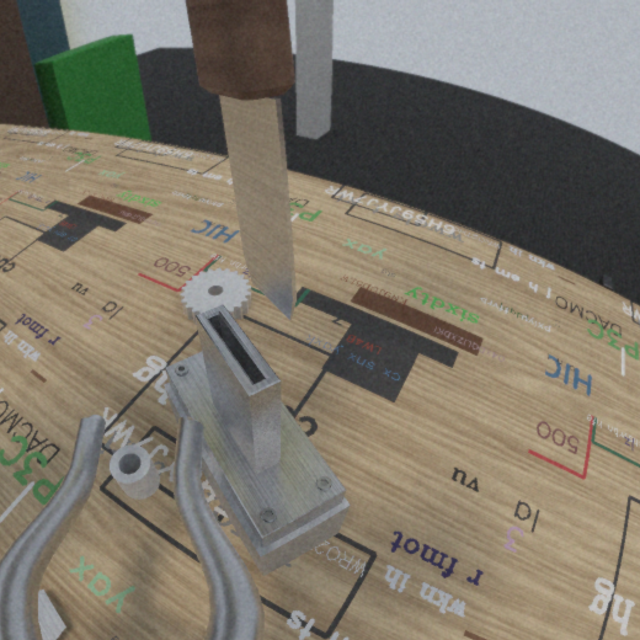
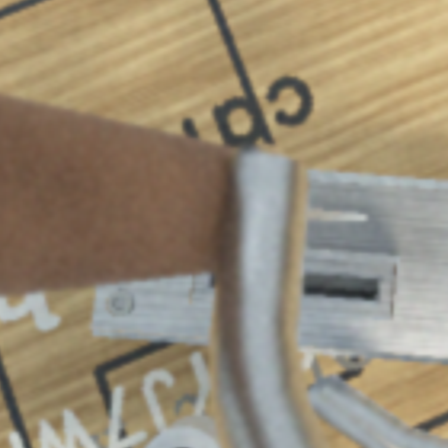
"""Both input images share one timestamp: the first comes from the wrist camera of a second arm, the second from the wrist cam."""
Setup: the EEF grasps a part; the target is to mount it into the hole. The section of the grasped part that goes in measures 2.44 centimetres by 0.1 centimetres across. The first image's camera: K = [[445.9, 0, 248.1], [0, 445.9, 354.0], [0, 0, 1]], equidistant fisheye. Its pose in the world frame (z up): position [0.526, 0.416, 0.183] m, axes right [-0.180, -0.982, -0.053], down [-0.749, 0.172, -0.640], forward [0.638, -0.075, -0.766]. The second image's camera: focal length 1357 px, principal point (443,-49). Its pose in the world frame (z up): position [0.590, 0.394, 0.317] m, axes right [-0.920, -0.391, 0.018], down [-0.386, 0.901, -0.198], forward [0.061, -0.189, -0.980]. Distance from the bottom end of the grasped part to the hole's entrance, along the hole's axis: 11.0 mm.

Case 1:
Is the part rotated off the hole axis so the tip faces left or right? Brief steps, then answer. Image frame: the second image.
Tip at (296,211)
50 mm back along its center line: (206,205)
If it were straight, that would be at (258,206)
The difference has a component of 52.7 px left
At about 8.52 px/mm, that's 52.7 / 8.52 = 6.2 mm
Its back end leans asin(6.2 / 50) = 7° that way, so its tip points right
Answer: right

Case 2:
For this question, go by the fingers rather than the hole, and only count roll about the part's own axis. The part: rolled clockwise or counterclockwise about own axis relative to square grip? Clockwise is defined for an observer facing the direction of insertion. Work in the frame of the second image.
clockwise

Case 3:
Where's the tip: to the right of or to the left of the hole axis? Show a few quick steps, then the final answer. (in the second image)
Tip at (296,211), hole at (293,283)
Gap along the axis ≈ 11.0 mm
Pushed straight in, it lands at (302,211)
Its miss has a component of 7.1 px right
Scale that way ≈ 6.23 px/mm
Offset = 7.1 / 6.23 = 1.1 mm
Answer: right

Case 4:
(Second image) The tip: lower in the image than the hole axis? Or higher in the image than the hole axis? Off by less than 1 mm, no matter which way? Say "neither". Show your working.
Tip at (296,211), hole at (293,283)
Gap along the axis ≈ 11.0 mm
Pushed straight in, it lands at (302,211)
Its miss has a component of 71.4 px toward the top of the picture
Scale that way ≈ 6.37 px/mm
Offset = 71.4 / 6.37 = 11.2 mm
Answer: higher

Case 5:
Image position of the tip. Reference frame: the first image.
(270,300)

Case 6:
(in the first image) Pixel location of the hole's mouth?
(234,345)

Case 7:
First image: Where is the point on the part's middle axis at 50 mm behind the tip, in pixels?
(247,104)

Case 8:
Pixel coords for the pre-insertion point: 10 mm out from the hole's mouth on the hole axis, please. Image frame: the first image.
(231,318)

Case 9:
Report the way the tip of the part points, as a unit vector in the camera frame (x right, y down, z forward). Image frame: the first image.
[0.12, 0.71, 0.69]

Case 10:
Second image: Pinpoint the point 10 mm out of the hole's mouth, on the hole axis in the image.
(287,286)

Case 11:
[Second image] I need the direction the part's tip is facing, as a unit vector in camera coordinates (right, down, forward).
[0.11, 0.20, 0.97]

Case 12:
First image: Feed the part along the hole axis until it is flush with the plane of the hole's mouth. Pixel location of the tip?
(271,329)
